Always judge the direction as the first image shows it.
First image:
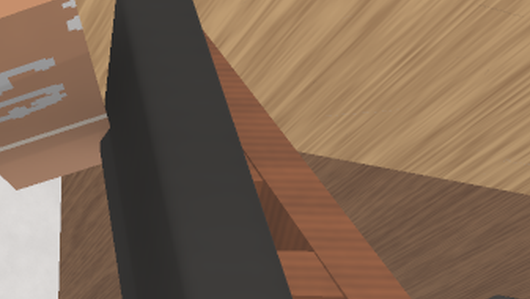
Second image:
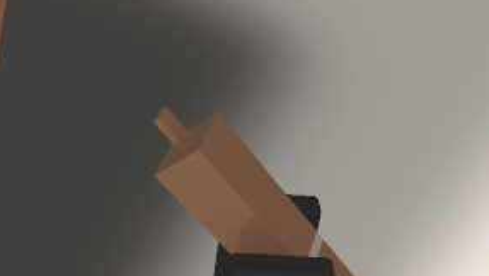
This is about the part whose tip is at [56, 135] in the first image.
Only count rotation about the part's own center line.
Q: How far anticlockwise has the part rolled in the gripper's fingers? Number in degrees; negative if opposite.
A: 18
